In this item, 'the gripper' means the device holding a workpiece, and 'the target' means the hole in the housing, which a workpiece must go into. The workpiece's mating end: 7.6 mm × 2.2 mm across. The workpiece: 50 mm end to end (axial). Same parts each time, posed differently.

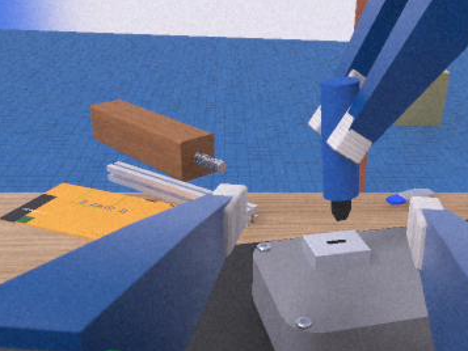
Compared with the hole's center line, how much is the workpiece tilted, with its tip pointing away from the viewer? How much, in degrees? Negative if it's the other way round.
1

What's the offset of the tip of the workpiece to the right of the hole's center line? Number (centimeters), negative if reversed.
0.12

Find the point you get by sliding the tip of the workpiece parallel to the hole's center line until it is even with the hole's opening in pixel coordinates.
(339, 244)

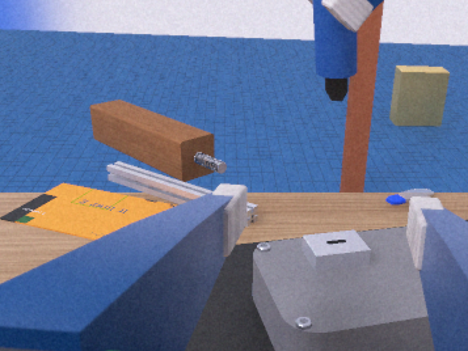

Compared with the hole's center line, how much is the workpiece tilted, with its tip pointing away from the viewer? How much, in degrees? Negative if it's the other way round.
13

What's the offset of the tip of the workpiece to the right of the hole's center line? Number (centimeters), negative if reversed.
-0.39

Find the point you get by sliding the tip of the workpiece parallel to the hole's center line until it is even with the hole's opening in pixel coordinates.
(325, 242)

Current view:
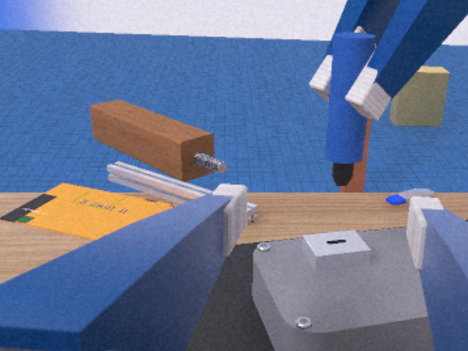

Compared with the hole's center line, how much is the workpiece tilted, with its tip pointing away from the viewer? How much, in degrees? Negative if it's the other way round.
0

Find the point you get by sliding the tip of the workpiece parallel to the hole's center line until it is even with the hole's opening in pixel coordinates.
(336, 246)

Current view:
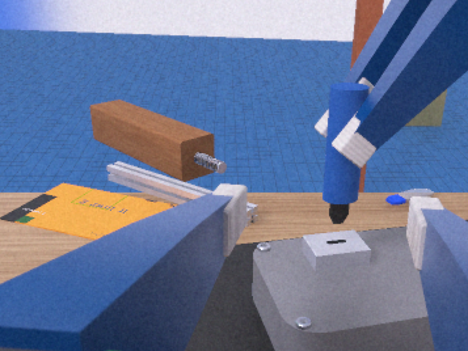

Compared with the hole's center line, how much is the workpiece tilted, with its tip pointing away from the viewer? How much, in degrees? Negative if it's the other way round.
0

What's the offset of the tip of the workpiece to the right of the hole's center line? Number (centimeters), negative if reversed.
0.00

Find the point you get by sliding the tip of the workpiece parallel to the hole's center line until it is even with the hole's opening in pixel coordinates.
(336, 241)

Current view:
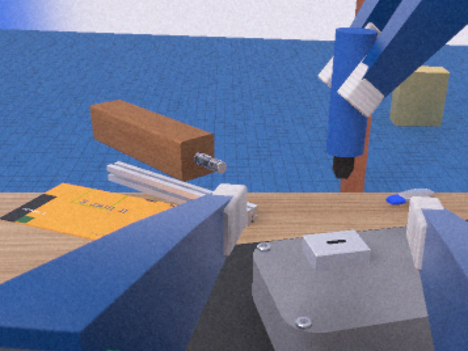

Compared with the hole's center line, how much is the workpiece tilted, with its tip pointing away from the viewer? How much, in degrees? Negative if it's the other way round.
2

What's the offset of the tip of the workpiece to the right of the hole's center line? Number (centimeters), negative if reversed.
0.01

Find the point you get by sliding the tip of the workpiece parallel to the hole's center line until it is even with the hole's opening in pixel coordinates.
(336, 241)

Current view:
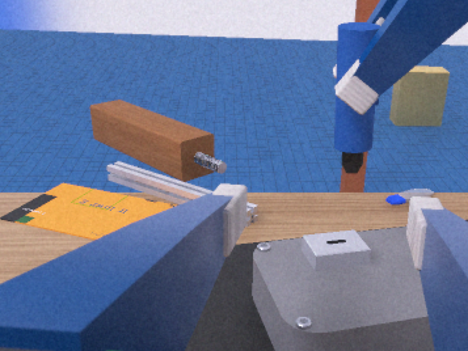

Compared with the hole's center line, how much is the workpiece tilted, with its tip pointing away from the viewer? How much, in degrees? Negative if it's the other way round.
5

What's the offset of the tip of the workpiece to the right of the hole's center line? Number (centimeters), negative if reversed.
0.33

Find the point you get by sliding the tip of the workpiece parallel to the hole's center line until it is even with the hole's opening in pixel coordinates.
(345, 240)

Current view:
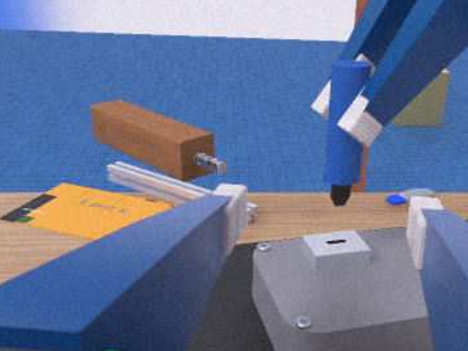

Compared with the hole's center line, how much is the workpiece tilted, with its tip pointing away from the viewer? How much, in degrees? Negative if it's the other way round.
0

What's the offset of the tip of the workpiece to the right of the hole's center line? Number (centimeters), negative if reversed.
0.00

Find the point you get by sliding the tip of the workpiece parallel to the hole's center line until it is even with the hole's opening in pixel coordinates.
(336, 241)

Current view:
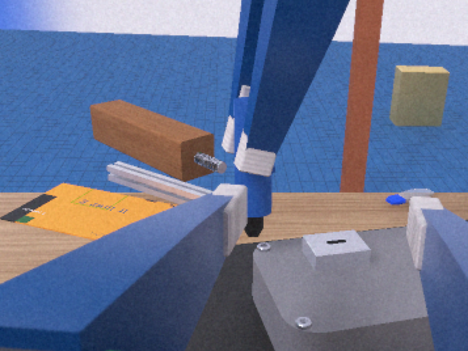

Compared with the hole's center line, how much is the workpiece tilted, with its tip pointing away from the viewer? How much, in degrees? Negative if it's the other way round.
-1

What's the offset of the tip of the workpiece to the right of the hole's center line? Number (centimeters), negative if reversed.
-3.11

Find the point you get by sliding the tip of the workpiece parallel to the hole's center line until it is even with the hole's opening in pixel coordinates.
(253, 240)
